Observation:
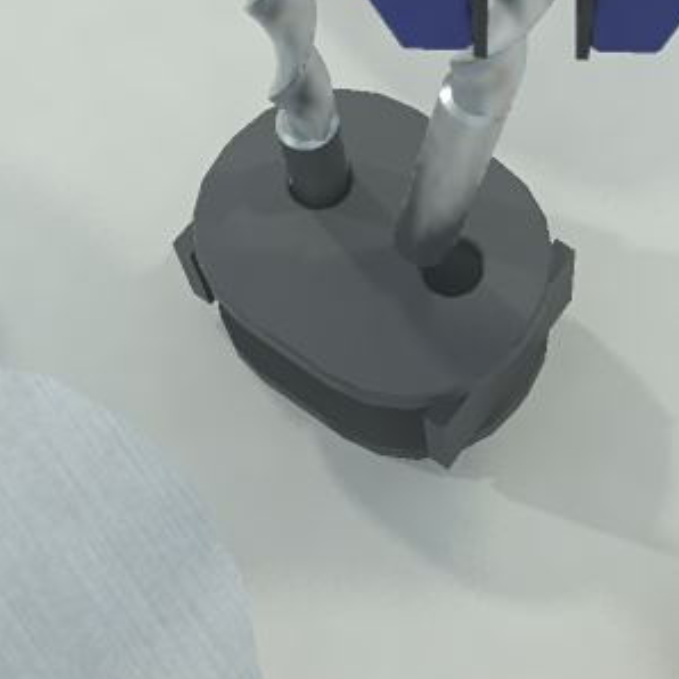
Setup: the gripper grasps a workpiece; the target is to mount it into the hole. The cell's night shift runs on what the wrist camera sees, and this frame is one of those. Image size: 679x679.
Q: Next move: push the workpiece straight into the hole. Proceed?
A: No. Swing the workpiece's top 11.7° left, pivoting on its lower end. Move the workpiece 3.2 mm right and 0.6 mm towards the camera. Then push it straight in.
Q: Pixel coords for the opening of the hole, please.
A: (452, 265)
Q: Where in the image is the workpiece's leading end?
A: (423, 240)
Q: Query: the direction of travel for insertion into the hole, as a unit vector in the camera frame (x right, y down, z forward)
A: [-0.03, 0.53, 0.85]
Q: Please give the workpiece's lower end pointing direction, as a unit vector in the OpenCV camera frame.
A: [-0.24, 0.53, 0.81]
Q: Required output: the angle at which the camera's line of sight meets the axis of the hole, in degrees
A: 23.8
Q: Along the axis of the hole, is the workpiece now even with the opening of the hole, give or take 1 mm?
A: no
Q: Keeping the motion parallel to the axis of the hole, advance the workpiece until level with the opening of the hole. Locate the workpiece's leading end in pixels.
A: (426, 264)
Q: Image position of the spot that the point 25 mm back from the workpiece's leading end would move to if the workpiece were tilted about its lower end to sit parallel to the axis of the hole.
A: (412, 142)
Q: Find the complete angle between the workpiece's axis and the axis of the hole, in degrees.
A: 11.7
